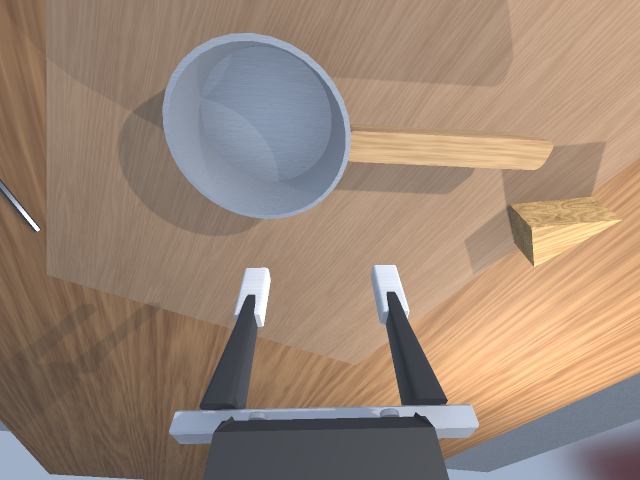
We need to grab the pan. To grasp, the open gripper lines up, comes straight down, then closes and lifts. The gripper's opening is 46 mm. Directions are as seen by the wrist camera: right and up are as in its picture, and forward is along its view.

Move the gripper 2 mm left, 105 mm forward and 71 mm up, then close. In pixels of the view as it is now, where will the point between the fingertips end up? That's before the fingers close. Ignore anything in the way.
(317, 171)

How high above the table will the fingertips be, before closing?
23 mm

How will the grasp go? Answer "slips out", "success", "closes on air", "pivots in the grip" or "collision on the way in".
pivots in the grip
